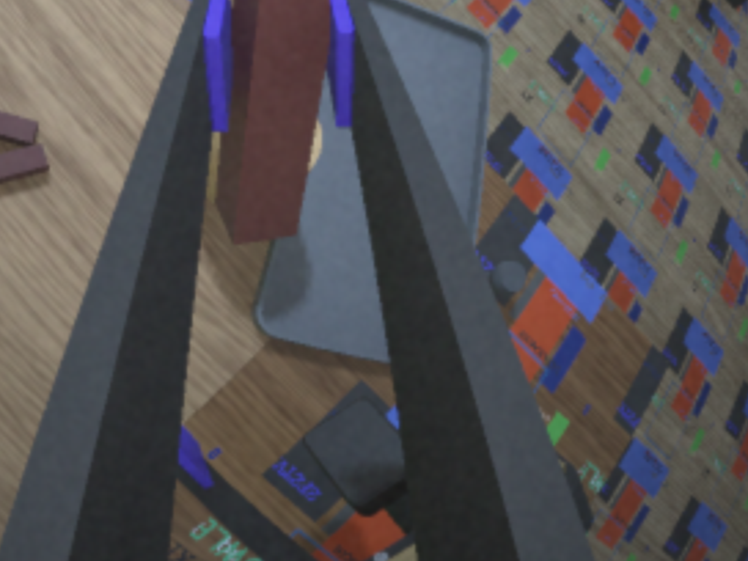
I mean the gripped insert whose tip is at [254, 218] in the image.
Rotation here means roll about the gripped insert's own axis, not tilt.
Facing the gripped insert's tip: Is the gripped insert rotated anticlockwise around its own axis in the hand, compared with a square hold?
No
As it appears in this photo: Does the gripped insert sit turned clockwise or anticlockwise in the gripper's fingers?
Anticlockwise
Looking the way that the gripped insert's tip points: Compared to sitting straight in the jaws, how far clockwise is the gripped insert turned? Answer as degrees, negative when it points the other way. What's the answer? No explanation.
-20
